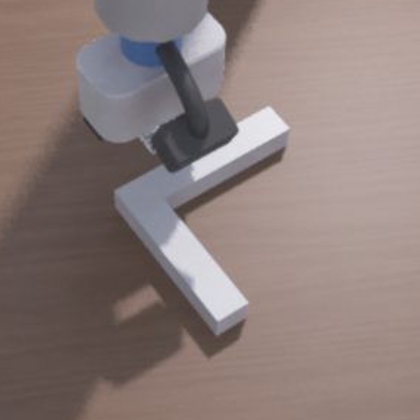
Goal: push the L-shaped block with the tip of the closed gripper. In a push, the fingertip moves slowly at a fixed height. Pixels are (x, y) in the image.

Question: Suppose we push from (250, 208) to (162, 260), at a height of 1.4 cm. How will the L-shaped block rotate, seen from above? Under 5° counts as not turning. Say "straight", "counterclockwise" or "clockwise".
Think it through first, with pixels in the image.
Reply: In the image, it goes mostly left.
The center of mass is at (197, 207).
The push's line passes below the center of mass.
Pushing left, below the center of mass, turns it clockwise.
Answer: clockwise
